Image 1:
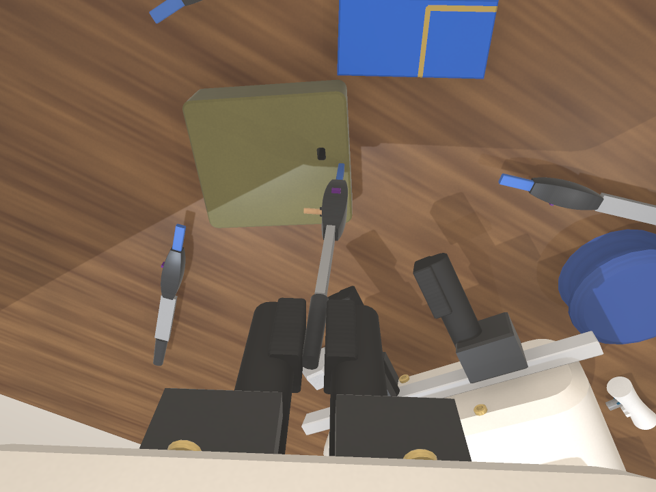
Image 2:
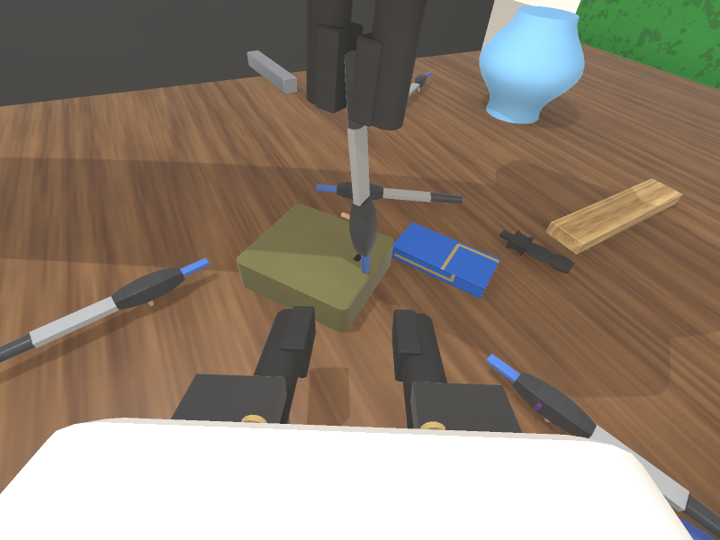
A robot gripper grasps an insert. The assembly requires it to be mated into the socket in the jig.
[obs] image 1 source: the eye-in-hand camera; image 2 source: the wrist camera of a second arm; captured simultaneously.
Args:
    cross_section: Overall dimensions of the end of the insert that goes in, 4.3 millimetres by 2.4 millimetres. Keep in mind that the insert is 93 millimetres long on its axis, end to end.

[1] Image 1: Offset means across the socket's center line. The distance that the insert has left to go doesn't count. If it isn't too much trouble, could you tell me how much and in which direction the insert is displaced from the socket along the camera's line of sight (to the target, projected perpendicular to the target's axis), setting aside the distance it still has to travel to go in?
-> 4.6 mm away from the camera
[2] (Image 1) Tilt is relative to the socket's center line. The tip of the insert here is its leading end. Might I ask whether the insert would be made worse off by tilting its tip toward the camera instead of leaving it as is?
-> Yes
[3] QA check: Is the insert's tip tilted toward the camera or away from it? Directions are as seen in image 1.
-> The tip is tilted 7° toward the camera.
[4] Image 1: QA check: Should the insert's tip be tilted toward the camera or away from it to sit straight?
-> The tip should be tilted 7° away from the camera.
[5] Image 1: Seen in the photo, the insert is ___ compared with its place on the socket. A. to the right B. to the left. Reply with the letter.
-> A
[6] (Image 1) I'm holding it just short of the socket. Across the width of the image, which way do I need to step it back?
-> To the left.
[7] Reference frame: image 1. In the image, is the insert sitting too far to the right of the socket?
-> Yes
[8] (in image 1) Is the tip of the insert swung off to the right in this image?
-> Yes.
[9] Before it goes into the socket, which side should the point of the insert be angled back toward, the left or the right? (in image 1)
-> It should be angled back toward the left.
